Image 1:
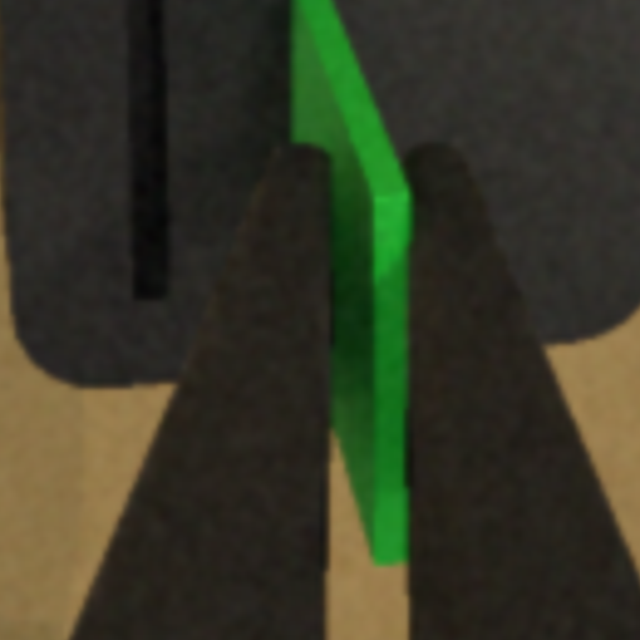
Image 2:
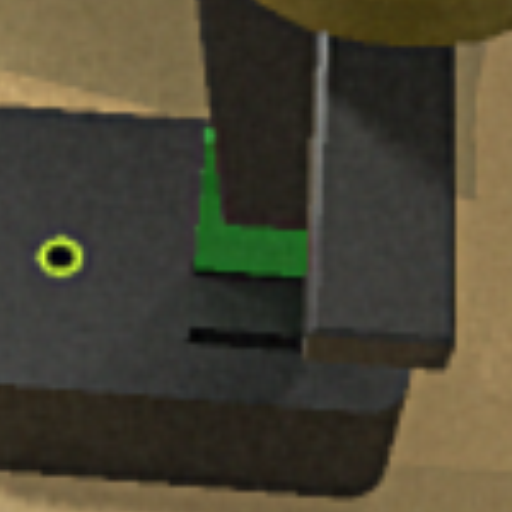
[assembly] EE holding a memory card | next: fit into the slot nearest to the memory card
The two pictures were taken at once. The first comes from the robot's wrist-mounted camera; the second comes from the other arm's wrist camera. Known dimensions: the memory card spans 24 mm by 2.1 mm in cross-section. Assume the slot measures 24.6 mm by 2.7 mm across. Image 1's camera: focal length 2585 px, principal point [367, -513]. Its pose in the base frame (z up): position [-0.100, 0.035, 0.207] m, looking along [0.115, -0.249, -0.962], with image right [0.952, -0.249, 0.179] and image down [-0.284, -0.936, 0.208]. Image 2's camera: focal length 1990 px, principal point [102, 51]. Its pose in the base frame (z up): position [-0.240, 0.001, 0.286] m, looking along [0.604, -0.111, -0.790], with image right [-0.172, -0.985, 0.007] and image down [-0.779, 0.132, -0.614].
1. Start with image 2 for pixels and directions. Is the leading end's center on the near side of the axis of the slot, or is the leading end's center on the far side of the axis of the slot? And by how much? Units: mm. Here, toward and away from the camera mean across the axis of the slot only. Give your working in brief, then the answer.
Image 2: leading end at [278, 269], slot at [277, 273]
Image 1: leading end at [307, 137], slot at [307, 127]
Let g be the gap along the axis, d the offset away from image 2's camera, and s the offset to the right in image 2
s ≈ 0.0 mm
In image 2 it looks 0.6 mm out along the axis: 0.53 g + 0.85 d = 0.6
In image 1 it looks -0.2 mm across the axis (right is positive): 0.92 d - 0.39 s = -0.2
Solving: g = 1.5 mm, d = -0.2 mm
Answer: 0.2 mm to the near side
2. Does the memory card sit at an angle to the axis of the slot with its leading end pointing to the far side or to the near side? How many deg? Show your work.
Leading end at [278, 269]
10 mm back along its center line: [284, 231]
If it were straight, that would be at [284, 231]
The difference has a component of 0.0 px to the near side
At about 6.02 px/mm, that's 0.0 / 6.02 = 0.0 mm
Its back end leans asin(0.0 / 10) = 0° that way
Answer: 0°
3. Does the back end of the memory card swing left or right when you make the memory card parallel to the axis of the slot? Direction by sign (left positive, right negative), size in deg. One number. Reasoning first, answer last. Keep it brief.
Leading end at [278, 269]
10 mm back along its center line: [284, 231]
If it were straight, that would be at [284, 231]
The difference has a component of 0.2 px right
At about 7.2 px/mm, that's 0.2 / 7.2 = 0.0 mm
Its back end leans asin(0.0 / 10) = 0° that way
Answer: 0
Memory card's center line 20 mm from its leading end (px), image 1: [356, 281]
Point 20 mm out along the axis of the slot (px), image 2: [289, 196]
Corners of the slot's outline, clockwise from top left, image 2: [193, 259], [363, 271], [363, 287], [192, 275]
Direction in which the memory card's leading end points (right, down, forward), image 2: [-0.01, 0.61, 0.79]
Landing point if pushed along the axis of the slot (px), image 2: [277, 274]
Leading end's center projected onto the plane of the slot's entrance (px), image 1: [303, 127]
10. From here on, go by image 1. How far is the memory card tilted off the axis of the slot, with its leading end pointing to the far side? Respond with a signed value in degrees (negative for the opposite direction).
0
